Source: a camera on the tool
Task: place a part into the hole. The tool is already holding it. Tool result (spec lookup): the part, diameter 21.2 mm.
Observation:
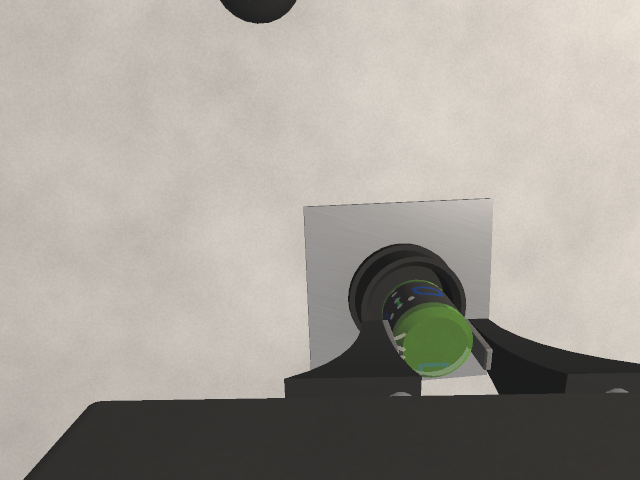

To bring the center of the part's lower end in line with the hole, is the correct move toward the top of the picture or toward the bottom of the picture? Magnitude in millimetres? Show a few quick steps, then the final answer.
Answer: Leading end at (413, 308), hole at (414, 309)
Gap along the axis ≈ 7.5 mm
Pushed straight in, it lands at (406, 300)
Its miss has a component of 9.1 px toward the top of the picture
Scale that way ≈ 2.78 px/mm
Offset = 9.1 / 2.78 = 3.3 mm
Answer: down, 3.3 mm
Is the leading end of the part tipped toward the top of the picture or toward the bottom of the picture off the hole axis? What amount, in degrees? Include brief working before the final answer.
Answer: Leading end at (413, 308)
20 mm back along its center line: (431, 340)
If it were straight, that would be at (439, 333)
The difference has a component of 6.6 px toward the bottom of the picture
At about 3.49 px/mm, that's 6.6 / 3.49 = 1.9 mm
Its tail end leans asin(1.9 / 20) = 5° that way, so its leading end points toward the top of the picture
Answer: up, 5 degrees
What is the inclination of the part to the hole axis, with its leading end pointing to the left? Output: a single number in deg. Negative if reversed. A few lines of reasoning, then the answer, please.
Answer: Leading end at (413, 308)
20 mm back along its center line: (431, 340)
If it were straight, that would be at (439, 333)
The difference has a component of 7.0 px to the left
At about 3.56 px/mm, that's 7.0 / 3.56 = 2.0 mm
Its tail end leans asin(2.0 / 20) = 6° that way, so its leading end points to the right
Answer: -6
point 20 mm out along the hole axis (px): (437, 333)
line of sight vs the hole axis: 28 degrees
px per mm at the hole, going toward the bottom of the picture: 2.8
